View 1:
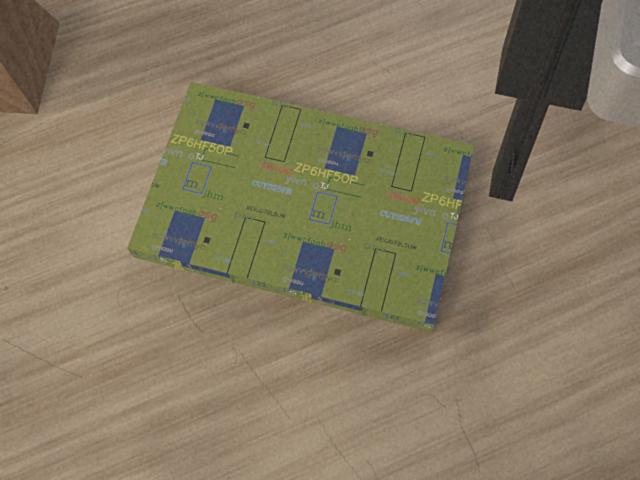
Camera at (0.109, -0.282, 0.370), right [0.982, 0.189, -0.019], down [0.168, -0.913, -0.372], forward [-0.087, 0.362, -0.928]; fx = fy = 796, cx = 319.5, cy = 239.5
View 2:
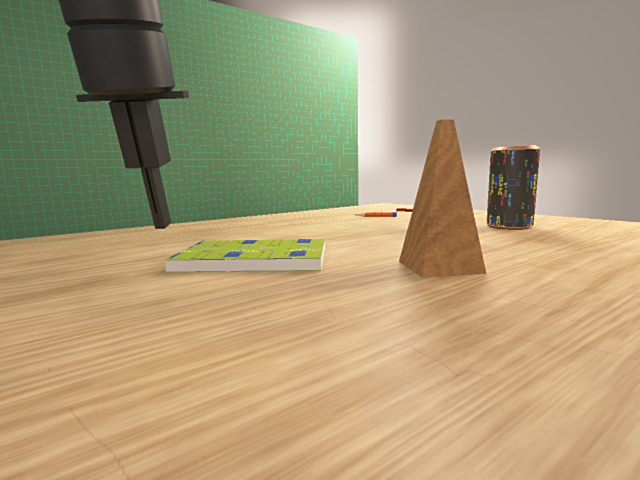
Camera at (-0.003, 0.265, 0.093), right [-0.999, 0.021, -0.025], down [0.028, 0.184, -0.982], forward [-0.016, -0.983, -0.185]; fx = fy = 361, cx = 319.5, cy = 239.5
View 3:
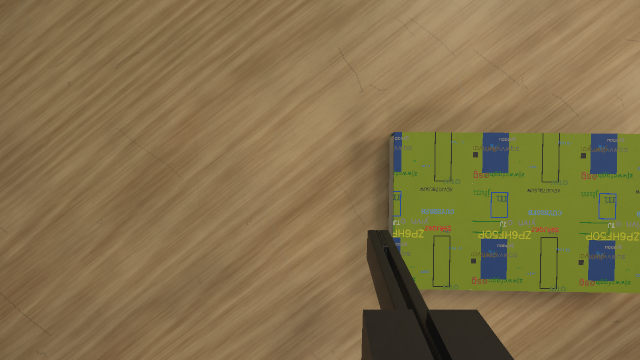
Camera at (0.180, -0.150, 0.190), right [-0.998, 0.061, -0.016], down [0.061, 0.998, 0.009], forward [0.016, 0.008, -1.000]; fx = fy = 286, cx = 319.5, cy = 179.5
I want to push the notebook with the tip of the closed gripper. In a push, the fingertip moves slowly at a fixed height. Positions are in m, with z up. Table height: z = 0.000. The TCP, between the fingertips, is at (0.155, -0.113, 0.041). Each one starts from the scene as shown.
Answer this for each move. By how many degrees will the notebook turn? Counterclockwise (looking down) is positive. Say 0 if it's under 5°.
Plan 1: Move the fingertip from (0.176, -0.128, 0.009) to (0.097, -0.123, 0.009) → 0
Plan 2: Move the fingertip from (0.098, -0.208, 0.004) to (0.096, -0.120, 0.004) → 28
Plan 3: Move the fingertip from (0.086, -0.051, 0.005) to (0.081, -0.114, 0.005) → -14
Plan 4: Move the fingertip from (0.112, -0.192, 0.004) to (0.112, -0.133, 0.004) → 24
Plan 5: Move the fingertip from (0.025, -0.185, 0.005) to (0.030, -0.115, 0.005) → -30
